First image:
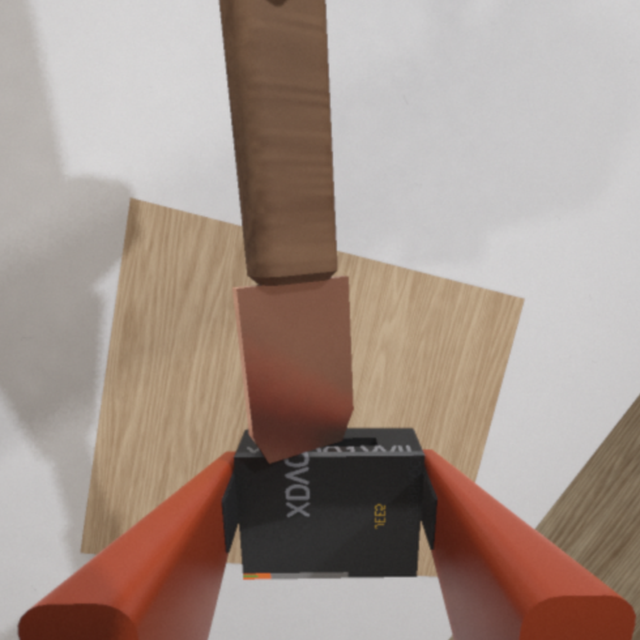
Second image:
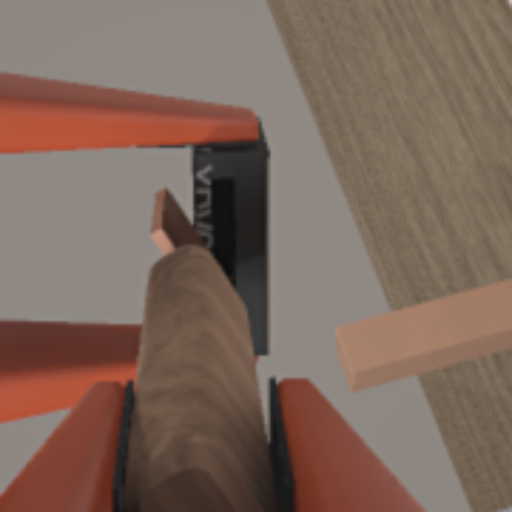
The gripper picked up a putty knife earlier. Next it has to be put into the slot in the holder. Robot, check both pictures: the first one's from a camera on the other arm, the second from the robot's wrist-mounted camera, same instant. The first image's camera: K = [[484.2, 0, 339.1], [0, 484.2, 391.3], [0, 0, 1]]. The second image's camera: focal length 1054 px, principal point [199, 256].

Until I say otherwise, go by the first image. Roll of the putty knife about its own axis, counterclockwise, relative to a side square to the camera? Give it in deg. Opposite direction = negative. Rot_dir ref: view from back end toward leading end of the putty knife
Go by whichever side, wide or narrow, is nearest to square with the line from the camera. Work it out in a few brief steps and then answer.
Across its leading end, its midline runs from [268, 462] to [341, 439]
Square to the camera, that would run from [264, 454] to [347, 447]
So it's rolled about 27° counterclockwise
Final answer: 27
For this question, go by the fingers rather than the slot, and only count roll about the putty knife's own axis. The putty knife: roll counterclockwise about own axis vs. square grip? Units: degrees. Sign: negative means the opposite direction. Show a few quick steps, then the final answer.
Across its leading end, its midline runs from [268, 462] to [341, 439]
Square in the fingers, that would run from [264, 452] to [347, 448]
So it's rolled about 31° counterclockwise
Final answer: 31
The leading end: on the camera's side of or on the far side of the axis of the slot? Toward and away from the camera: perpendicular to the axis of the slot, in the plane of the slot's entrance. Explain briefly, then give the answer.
The first image: leading end at [306, 450], slot at [318, 442]
The second image: leading end at [196, 234], slot at [223, 246]
Let g be the gap along the axis, d the offset away from the first image's camera, and s the offset to the right in the first image
s ≈ -3.2 mm
In the first image it looks -2.0 mm out along the axis: 0.91 g + 0.42 d + 0.01 s = -2.0
In the second image it looks -5.8 mm across the axis (right is positive): 1.0 d - 0.04 s = -5.8
Solving: g = 0.6 mm, d = -5.9 mm
Final answer: Camera's side
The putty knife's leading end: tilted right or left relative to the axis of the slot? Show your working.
Leading end at [306, 450]
50 mm back along its center line: [290, 242]
If it were straight, that would be at [301, 241]
The difference has a component of 10.3 px left
At about 4.63 px/mm, that's 10.3 / 4.63 = 2.2 mm
Its back end leans asin(2.2 / 50) = 3° that way, so its leading end points right
Final answer: Right
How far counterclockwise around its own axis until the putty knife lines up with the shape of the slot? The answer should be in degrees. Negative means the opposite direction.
-31
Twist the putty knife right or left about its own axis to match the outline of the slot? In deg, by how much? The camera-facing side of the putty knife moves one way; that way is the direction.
Left, 31°
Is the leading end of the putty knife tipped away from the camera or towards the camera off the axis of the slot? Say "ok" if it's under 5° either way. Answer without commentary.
ok
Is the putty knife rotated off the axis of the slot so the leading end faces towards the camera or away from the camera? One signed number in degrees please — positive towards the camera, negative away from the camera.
0
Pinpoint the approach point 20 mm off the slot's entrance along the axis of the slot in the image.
[317, 369]
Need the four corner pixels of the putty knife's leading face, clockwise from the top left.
[267, 461], [339, 439], [342, 440], [269, 463]
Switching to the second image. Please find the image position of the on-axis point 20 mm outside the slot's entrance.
[226, 277]
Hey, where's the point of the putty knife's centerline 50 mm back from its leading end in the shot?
[198, 309]
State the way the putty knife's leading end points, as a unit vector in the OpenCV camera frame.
[-0.01, -0.28, 0.96]
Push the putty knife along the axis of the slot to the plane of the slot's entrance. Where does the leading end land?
[196, 234]
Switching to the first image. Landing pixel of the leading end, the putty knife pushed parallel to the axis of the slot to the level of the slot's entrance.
[306, 452]
